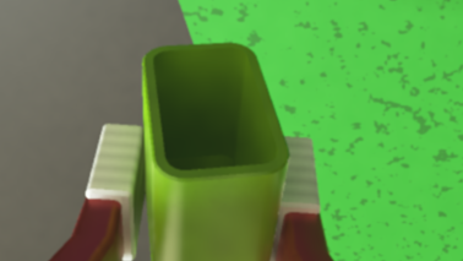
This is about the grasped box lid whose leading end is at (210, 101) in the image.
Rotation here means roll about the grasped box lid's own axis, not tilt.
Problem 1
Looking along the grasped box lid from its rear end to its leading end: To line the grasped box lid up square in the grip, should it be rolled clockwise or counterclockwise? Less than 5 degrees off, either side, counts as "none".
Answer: counterclockwise
